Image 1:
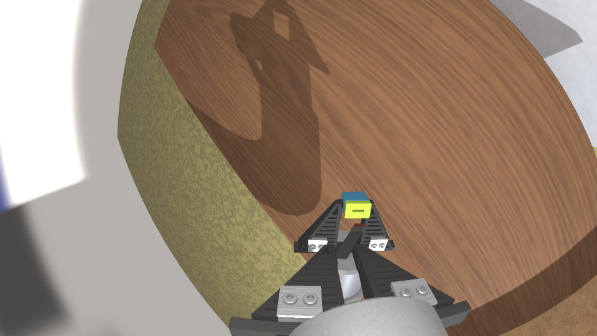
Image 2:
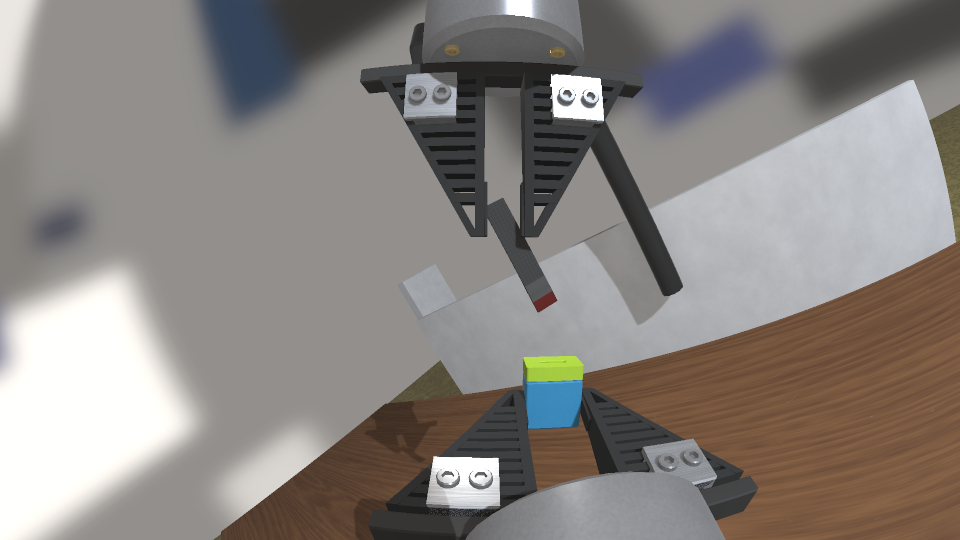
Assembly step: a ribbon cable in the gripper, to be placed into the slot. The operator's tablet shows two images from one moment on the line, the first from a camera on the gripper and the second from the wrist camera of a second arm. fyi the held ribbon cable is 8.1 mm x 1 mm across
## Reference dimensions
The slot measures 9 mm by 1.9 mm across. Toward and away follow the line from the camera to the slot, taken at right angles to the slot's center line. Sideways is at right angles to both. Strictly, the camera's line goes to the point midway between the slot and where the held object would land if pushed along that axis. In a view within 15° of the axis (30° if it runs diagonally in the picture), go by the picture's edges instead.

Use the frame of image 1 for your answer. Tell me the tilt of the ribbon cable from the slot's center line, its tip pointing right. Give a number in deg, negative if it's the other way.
26

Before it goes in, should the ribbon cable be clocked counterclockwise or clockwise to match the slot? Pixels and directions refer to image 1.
clockwise

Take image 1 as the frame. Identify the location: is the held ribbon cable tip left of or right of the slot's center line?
Left

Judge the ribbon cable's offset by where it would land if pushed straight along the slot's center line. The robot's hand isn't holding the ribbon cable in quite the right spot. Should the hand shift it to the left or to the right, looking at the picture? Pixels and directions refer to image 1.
It should shift it to the right.

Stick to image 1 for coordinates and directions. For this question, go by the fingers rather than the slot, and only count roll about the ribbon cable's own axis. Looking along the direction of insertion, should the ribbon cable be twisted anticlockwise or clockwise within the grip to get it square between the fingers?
clockwise

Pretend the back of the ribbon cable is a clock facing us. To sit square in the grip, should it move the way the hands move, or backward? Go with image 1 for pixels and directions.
It should move the way the hands move, 15°.
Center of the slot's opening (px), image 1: (358, 210)
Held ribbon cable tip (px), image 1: (360, 224)
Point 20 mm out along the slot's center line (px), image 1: (364, 224)
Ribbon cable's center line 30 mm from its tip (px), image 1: (345, 248)
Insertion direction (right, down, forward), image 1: [0.02, -0.30, 0.95]
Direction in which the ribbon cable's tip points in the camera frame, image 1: [0.49, -0.28, 0.82]
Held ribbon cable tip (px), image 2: (547, 306)
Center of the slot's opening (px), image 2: (552, 361)
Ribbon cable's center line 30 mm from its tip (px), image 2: (506, 228)
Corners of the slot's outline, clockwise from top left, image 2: (539, 361), (564, 360), (565, 361), (540, 362)
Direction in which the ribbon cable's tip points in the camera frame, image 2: [0.47, 0.88, 0.09]
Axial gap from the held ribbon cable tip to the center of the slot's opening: 20 mm
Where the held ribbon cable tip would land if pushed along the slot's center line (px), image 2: (546, 361)
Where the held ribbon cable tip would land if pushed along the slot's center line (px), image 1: (355, 211)

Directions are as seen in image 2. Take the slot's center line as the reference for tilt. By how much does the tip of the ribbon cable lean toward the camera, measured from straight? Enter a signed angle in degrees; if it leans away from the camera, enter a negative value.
-7°

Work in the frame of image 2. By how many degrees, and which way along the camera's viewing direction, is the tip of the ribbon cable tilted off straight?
7° away from the camera
